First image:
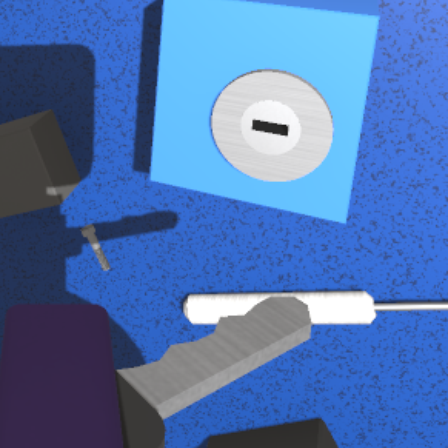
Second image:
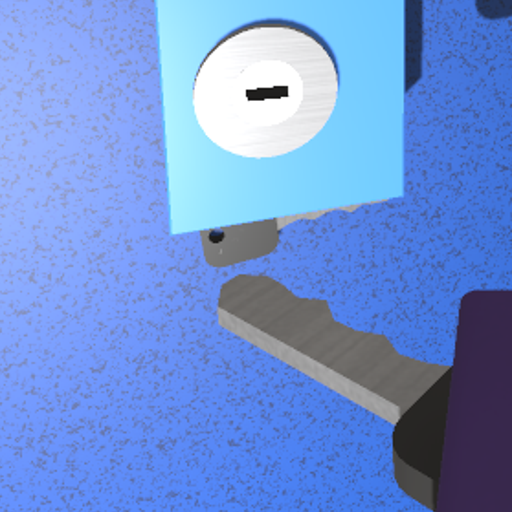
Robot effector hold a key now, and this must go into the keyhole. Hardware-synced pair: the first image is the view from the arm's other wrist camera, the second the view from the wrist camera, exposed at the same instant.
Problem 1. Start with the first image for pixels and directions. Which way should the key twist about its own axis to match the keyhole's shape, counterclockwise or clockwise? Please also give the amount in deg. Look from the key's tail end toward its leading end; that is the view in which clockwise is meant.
2 degrees clockwise
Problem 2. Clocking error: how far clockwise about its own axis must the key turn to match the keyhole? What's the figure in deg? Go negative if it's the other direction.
2
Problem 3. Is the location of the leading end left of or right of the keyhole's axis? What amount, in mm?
12.3 mm right
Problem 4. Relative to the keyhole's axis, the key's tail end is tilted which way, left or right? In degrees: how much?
34 degrees left
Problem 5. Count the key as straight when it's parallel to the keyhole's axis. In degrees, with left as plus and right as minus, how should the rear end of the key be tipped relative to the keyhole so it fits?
-34°
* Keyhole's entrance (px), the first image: (270, 127)
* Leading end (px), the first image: (300, 308)
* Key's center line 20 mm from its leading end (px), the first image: (204, 357)
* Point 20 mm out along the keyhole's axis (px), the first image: (259, 159)
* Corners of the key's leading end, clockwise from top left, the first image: (293, 296), (307, 305), (306, 320), (292, 311)
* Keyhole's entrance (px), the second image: (268, 93)
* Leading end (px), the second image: (230, 288)
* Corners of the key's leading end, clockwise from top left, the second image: (221, 284), (238, 274), (239, 292), (223, 302)
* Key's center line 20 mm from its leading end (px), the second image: (345, 349)
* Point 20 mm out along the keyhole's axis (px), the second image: (280, 130)
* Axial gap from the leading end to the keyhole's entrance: 69.4 mm
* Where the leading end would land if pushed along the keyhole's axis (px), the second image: (205, 96)
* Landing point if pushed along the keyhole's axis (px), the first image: (322, 140)
